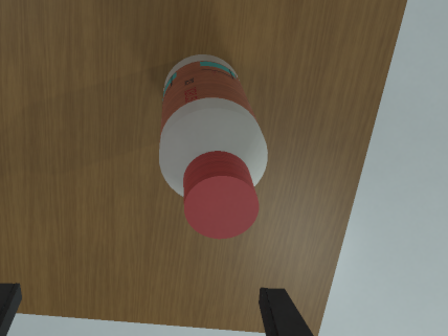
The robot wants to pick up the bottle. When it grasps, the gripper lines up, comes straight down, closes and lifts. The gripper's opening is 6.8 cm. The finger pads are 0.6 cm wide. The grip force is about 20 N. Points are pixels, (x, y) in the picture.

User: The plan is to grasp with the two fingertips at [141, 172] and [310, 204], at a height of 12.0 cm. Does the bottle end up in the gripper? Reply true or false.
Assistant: true
